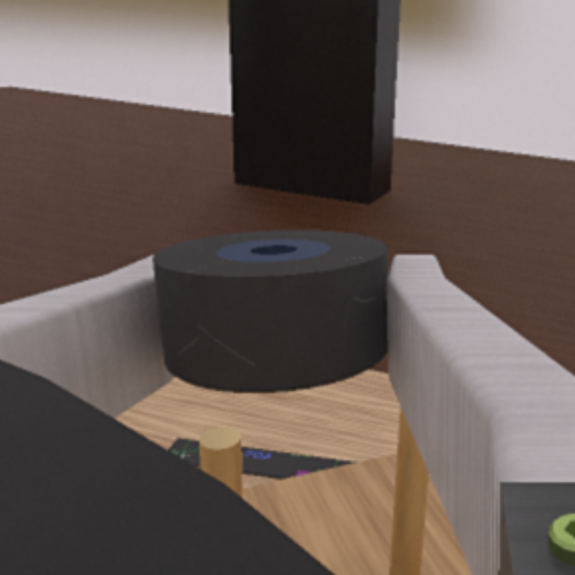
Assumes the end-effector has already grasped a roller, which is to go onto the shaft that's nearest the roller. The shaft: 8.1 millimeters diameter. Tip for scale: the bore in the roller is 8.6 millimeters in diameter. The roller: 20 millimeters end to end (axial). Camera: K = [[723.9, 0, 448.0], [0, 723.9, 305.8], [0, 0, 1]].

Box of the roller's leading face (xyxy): [165, 320, 389, 395]
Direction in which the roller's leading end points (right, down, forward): [0.00, 0.96, 0.28]

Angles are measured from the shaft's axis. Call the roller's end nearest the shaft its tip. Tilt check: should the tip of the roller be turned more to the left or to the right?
left
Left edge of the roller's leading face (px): [165, 362]

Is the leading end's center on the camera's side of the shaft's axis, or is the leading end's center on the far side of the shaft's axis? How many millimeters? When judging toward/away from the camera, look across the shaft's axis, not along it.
6.2 mm to the camera's side

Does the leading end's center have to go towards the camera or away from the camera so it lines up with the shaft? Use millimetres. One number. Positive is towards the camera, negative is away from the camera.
-6.2
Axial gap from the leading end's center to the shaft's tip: 21.8 mm

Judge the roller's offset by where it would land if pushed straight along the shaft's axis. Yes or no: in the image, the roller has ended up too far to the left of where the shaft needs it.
No

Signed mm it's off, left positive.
-11.8 mm
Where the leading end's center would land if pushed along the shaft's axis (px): [281, 450]
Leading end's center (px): [280, 352]
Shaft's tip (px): [220, 437]
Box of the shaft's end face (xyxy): [199, 426, 240, 449]
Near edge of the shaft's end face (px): [219, 449]

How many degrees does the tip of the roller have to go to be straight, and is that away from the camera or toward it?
7.9°, away from the camera
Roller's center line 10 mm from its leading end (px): [277, 301]
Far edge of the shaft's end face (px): [220, 426]
